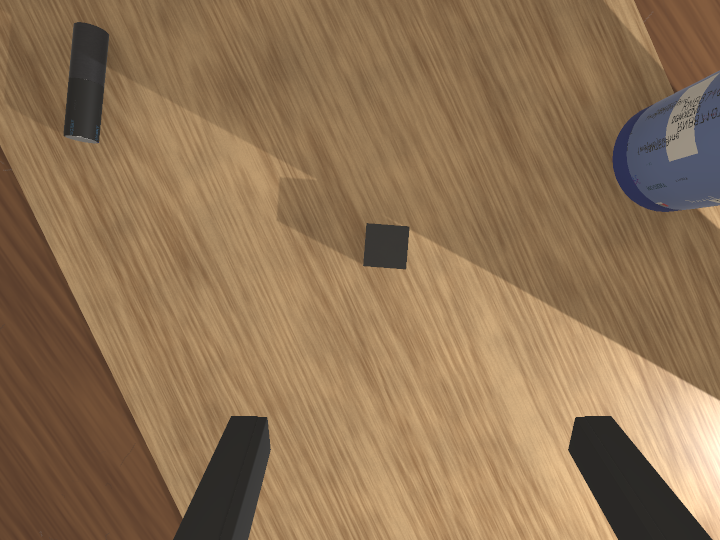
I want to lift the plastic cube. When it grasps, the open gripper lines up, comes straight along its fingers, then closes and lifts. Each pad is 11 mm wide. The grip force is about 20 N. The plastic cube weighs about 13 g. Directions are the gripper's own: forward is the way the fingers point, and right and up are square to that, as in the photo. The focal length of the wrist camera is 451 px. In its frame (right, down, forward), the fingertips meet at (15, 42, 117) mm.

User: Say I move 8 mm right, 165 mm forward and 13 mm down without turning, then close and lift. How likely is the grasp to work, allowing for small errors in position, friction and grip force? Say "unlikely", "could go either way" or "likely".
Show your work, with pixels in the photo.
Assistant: Open fingertips: (337, 255) and (465, 255)
Their height above the table: 6 mm
Way in: clear.
The fingers overlap it by 20 mm from their tips.
Width at the pads: 24 mm
Once gripped, the pads press on it head-on.
Weight: about 13 g
Center of mass: (385, 246)
The pads can hold that.
Answer: likely
